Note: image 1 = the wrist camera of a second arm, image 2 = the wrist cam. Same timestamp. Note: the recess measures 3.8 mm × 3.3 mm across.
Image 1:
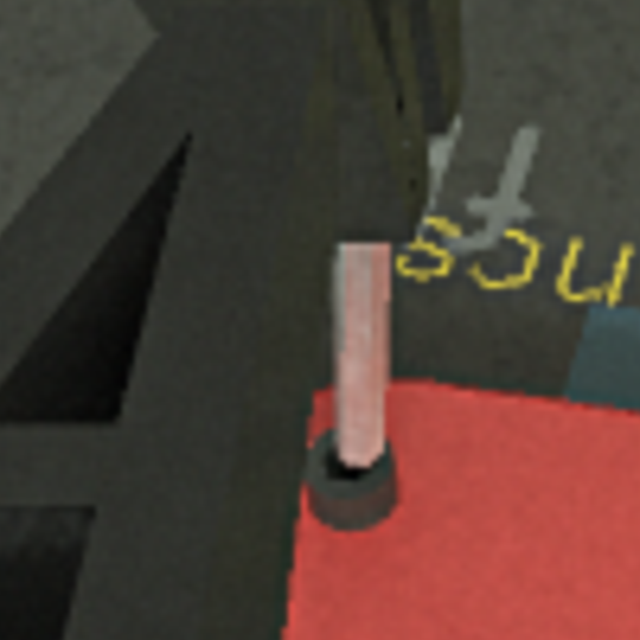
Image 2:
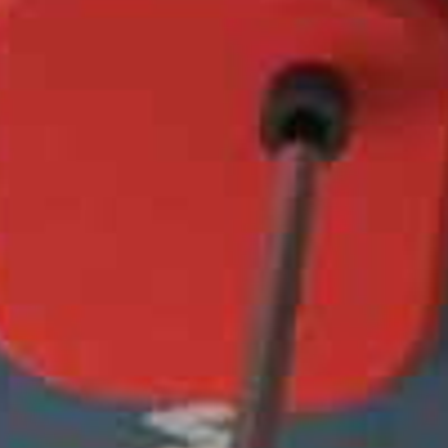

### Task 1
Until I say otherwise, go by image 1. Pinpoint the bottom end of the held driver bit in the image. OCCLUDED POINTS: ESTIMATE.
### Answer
(358, 447)
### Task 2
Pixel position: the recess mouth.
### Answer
(348, 461)
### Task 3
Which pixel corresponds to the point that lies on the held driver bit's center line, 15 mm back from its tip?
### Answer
(362, 324)
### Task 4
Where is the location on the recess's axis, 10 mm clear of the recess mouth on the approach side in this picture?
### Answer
(332, 372)
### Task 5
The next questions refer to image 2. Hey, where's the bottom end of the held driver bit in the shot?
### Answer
(301, 157)
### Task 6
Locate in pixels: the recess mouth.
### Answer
(304, 130)
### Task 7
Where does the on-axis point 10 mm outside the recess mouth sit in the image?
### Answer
(296, 212)
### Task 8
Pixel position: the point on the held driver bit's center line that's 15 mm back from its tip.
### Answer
(276, 308)
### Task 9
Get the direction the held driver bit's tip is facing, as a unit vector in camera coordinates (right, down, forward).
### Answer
[0.13, -0.78, 0.61]
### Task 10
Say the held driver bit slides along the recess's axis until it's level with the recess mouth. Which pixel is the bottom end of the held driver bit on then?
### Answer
(302, 142)
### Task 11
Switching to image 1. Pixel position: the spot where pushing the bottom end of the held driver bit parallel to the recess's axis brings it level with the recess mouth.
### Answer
(361, 463)
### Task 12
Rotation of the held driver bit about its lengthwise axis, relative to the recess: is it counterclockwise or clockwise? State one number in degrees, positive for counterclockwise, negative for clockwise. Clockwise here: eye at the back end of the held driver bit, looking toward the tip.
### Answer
+2
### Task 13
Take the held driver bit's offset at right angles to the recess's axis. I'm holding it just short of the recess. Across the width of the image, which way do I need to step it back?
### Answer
To the left.
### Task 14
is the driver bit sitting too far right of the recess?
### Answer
yes
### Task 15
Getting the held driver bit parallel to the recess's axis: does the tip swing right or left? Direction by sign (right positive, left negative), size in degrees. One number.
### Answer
+6
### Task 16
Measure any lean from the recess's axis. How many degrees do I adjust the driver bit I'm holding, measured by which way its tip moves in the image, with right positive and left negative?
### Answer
6°
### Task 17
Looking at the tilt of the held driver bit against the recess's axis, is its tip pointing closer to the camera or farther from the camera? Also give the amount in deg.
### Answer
6° farther
